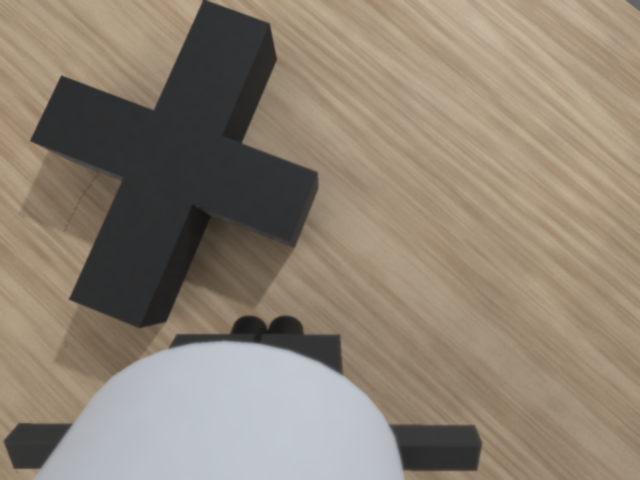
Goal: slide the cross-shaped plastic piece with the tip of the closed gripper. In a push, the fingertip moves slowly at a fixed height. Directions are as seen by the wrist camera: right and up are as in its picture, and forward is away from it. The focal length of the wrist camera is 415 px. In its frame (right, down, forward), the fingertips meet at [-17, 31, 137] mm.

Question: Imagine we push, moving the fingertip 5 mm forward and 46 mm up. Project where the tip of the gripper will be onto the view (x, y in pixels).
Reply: [269, 195]

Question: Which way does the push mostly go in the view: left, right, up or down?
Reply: up

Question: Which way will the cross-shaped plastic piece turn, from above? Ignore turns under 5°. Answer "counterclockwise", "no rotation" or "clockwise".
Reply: counterclockwise

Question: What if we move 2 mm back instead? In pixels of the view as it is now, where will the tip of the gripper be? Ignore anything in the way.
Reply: [268, 334]
